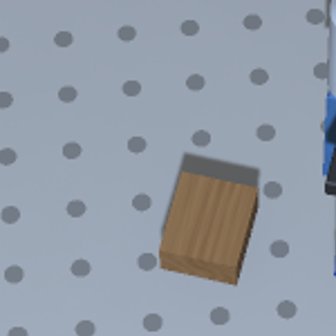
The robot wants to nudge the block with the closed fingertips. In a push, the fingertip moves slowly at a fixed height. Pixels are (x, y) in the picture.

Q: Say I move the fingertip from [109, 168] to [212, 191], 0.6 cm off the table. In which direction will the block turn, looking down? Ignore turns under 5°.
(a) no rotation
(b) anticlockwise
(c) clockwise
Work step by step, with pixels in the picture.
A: In the picture, it goes mostly right.
The center of mass is at [209, 228].
The push's line passes above the center of mass.
Pushing right, above the center of mass, turns it clockwise.
Answer: c
